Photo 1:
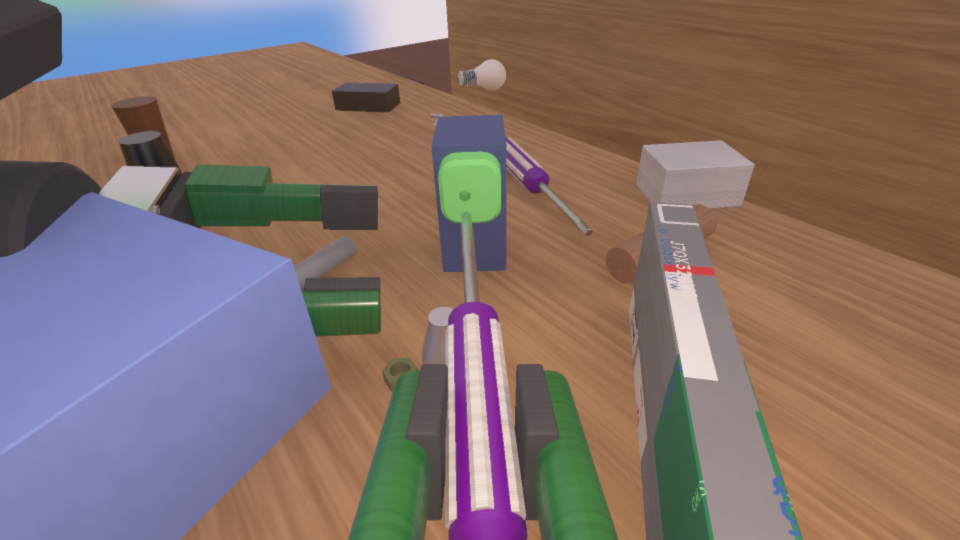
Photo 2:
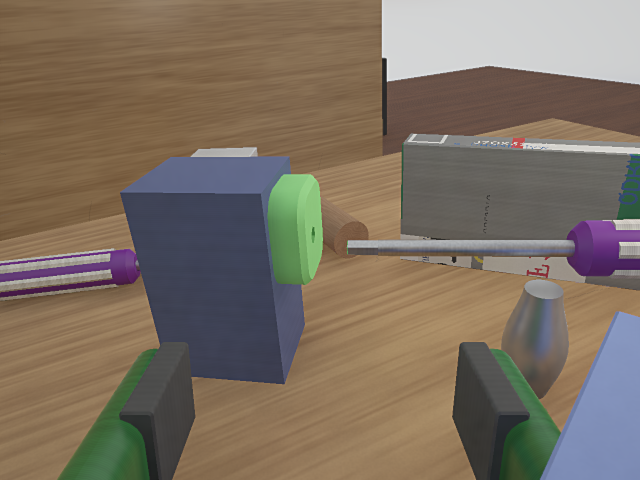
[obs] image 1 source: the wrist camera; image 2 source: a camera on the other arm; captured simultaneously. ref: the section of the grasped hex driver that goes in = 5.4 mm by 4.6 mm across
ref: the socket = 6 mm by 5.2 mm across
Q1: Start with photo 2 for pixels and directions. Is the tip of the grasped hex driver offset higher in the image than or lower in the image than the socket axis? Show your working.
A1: Tip at (347, 247), socket at (313, 234)
Gap along the axis ≈ 10.9 mm
Pushed straight in, it lands at (314, 246)
Its miss has a component of 12.0 px toward the bottom of the picture
Scale that way ≈ 3.05 px/mm
Offset = 12.0 / 3.05 = 3.9 mm
Answer: Lower

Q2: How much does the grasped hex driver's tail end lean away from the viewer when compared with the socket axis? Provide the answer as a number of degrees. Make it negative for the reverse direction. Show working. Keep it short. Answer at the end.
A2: Tip at (347, 247)
50 mm back along its center line: (506, 248)
If it were straight, that would be at (508, 252)
The difference has a component of 1.5 px away from the viewer
At about 0.6 px/mm, that's 1.5 / 0.6 = 2.5 mm
Its tail end leans asin(2.5 / 50) = 3° that way, so its tip points toward the viewer
Answer: +3

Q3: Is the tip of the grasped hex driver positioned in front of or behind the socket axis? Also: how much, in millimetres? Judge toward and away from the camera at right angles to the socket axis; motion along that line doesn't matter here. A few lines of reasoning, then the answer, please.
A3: Photo 2: tip at (347, 247), socket at (313, 234)
Photo 1: tip at (466, 216), socket at (464, 195)
Let g be the gap along the axis, d the offset away from photo 2's camera, and s the offset downward in photo 2
s ≈ 3.9 mm
In photo 2 it looks 11.2 mm out along the axis: 0.98 g + 0.2 d = 11.2
In photo 1 it looks 1.1 mm across the axis (right is positive): 0.93 d - 0.36 s = 1.1
Solving: g = 10.9 mm, d = 2.7 mm
Answer: Behind, 2.7 mm

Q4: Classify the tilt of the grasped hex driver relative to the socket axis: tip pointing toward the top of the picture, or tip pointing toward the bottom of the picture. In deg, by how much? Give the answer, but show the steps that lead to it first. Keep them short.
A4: Tip at (347, 247)
50 mm back along its center line: (506, 248)
If it were straight, that would be at (508, 252)
The difference has a component of 4.2 px toward the top of the picture
At about 3.22 px/mm, that's 4.2 / 3.22 = 1.3 mm
Its tail end leans asin(1.3 / 50) = 1° that way, so its tip points toward the bottom of the picture
Answer: Down, 1°

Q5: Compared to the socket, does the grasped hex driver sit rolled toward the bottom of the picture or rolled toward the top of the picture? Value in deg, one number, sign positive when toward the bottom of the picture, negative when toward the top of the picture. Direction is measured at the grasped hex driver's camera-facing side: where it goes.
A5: -2
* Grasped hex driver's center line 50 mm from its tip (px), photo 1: (470, 281)
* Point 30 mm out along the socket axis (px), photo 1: (462, 228)
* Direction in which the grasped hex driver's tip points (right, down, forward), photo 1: [-0.06, -0.58, 0.81]
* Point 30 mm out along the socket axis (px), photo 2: (406, 237)
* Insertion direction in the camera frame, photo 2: [-0.98, -0.03, 0.18]
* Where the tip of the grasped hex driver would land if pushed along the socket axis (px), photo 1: (466, 205)
